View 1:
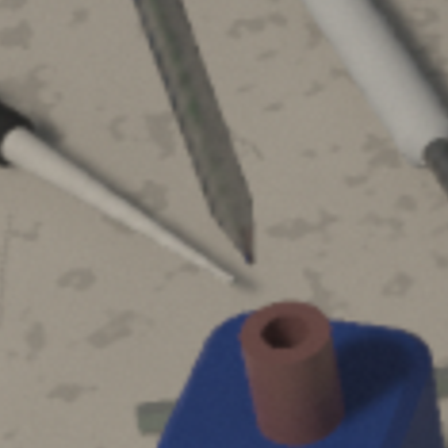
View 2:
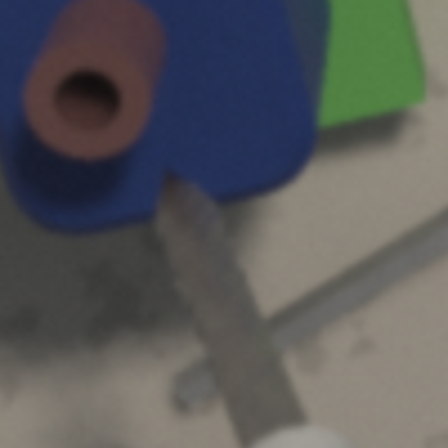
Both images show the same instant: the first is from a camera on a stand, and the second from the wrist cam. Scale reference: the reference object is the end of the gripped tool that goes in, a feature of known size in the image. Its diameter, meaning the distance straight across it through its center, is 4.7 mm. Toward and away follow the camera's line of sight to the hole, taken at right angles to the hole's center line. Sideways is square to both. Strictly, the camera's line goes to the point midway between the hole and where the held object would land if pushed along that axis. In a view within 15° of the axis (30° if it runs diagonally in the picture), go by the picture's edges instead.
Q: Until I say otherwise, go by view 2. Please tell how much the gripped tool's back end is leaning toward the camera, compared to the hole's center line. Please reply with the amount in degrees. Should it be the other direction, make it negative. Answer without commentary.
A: -2

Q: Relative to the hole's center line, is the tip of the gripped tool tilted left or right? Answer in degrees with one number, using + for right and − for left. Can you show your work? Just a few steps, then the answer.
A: Tip at (168, 173)
30 mm back along its center line: (253, 384)
If it were straight, that would be at (122, 340)
The difference has a component of 139.6 px right
At about 15.09 px/mm, that's 139.6 / 15.09 = 9.3 mm
Its back end leans asin(9.3 / 30) = 18° that way, so its tip points left
Answer: -18

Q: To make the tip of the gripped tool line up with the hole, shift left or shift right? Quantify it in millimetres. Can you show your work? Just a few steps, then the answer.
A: Tip at (168, 173), hole at (87, 100)
Gap along the axis ≈ 3.5 mm
Pushed straight in, it lands at (172, 156)
Its miss has a component of 98.5 px right
Scale that way ≈ 12.99 px/mm
Offset = 98.5 / 12.99 = 7.6 mm
Answer: left, 7.6 mm

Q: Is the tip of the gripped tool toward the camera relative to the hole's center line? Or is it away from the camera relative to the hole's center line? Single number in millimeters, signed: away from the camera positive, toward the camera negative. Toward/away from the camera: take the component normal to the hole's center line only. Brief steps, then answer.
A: View 2: tip at (168, 173), hole at (87, 100)
View 1: tip at (251, 263), hole at (285, 332)
Let g be the gap along the axis, d the offset away from view 2's camera, and s the offset to the right in view 2
s ≈ 7.6 mm
In view 2 it looks 3.2 mm out along the axis: 0.36 g + 0.93 d - 0.05 s = 3.2
In view 1 it looks 7.8 mm out along the axis: 0.72 g + 0.38 d + 0.58 s = 7.8
Solving: g = 3.4 mm, d = 2.5 mm
Answer: 2.5
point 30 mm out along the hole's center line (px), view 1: (244, 116)
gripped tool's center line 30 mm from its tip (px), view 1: (161, 12)
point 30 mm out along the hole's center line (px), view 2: (28, 254)
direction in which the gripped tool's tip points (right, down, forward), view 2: [-0.36, -0.40, 0.84]
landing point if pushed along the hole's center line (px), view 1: (256, 287)

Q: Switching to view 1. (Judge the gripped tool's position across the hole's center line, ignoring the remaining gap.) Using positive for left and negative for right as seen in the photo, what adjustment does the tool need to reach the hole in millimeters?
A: -2.1 mm
